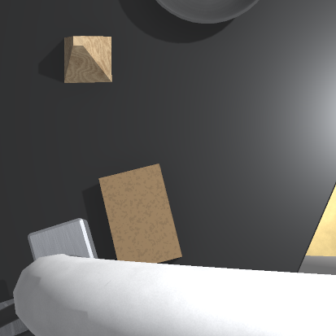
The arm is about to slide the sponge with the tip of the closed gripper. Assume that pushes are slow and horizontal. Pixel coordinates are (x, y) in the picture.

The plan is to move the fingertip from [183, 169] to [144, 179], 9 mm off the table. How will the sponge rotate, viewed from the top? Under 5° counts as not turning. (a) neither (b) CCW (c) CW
b
